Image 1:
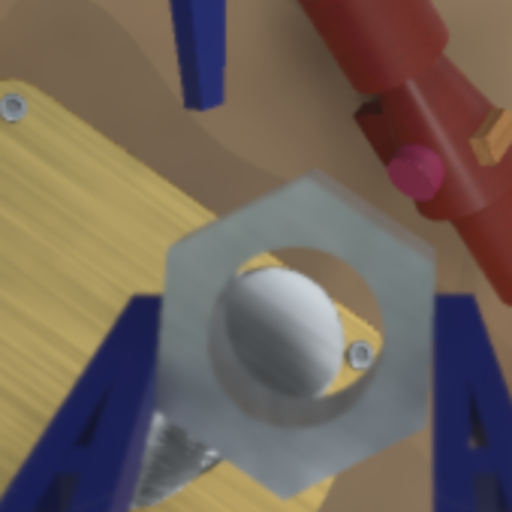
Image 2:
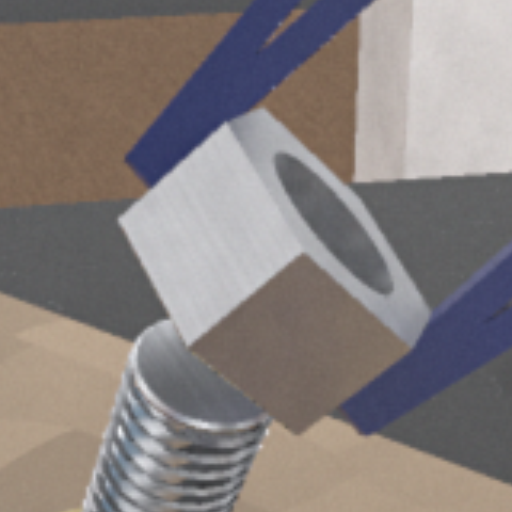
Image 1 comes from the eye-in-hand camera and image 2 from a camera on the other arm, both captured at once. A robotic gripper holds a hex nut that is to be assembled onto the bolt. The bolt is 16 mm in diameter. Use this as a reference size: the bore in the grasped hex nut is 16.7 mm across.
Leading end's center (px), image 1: (306, 313)
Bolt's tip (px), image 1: (279, 335)
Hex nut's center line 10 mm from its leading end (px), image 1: (298, 330)
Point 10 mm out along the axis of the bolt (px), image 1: (311, 310)
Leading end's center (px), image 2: (225, 312)
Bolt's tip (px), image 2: (207, 369)
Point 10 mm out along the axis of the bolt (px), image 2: (234, 297)
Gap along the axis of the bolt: 7.9 mm
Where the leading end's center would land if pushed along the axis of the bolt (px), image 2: (204, 369)
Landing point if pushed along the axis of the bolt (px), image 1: (280, 333)
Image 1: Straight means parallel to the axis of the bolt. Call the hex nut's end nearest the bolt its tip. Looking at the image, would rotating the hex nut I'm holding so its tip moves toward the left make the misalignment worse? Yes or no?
No
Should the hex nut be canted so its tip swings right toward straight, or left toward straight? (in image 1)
Left
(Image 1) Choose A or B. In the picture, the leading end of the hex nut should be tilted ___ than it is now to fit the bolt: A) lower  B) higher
A
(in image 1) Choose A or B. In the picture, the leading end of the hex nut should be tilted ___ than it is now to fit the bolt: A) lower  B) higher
A
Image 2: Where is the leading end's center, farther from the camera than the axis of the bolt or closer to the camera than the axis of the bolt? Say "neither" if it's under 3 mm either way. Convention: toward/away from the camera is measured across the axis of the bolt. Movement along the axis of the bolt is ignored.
neither
